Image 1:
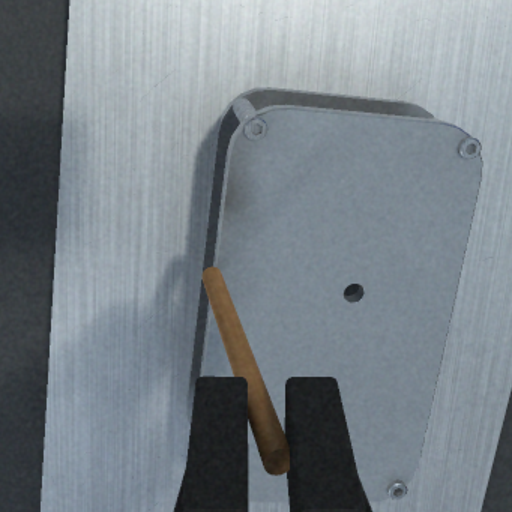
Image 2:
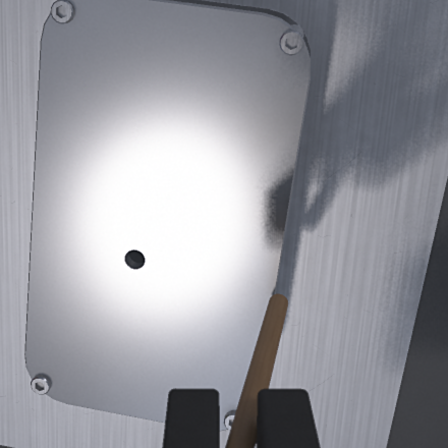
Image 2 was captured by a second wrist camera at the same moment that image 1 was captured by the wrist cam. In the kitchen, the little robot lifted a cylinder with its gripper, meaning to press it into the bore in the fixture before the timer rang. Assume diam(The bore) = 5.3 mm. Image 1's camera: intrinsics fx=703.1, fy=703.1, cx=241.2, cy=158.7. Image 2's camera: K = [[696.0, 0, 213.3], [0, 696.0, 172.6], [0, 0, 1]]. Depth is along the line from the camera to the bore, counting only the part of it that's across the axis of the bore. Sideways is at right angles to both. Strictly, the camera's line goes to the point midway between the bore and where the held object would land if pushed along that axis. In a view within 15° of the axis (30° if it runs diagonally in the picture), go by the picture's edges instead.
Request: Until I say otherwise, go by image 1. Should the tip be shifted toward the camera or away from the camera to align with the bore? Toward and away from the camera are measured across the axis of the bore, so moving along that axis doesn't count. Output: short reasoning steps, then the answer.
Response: Image 1: tip at (211, 275), bore at (354, 293)
Image 2: tip at (278, 302), bore at (134, 259)
Let g be the gap along the axis, d the offset away from image 1's camera, and s the offset to the right in image 1
s ≈ -31.2 mm
In image 1 it looks -21.2 mm out along the axis: 0.52 g + 0.84 d + 0.14 s = -21.2
In image 2 it looks -9.6 mm out along the axis: 0.45 g - 0.54 d + 0.72 s = -9.6
Solving: g = 2.6 mm, d = -21.7 mm
=> Away
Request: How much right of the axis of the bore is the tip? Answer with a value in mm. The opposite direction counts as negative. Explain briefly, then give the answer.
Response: Tip at (211, 275), bore at (354, 293)
Gap along the axis ≈ 2.6 mm
Pushed straight in, it lands at (210, 271)
Its miss has a component of 123.2 px left
Scale that way ≈ 3.95 px/mm
Offset = 123.2 / 3.95 = 31.2 mm
=> -31.2
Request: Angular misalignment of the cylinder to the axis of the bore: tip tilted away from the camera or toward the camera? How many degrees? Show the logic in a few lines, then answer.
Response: Tip at (211, 275)
50 mm back along its center line: (255, 398)
If it were straight, that would be at (236, 397)
The difference has a component of 9.4 px away from the camera
At about 4.86 px/mm, that's 9.4 / 4.86 = 1.9 mm
Its back end leans asin(1.9 / 50) = 2° that way, so its tip points toward the camera
=> 2° toward
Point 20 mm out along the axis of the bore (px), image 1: (378, 332)
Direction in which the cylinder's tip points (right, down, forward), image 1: [-0.20, -0.28, 0.94]
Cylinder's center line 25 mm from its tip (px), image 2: (265, 352)
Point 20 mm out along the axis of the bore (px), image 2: (113, 293)
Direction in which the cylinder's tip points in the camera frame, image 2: [0.20, -0.25, 0.95]
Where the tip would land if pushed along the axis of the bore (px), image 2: (279, 298)
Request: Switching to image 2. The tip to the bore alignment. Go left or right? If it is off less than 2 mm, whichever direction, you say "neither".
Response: Left
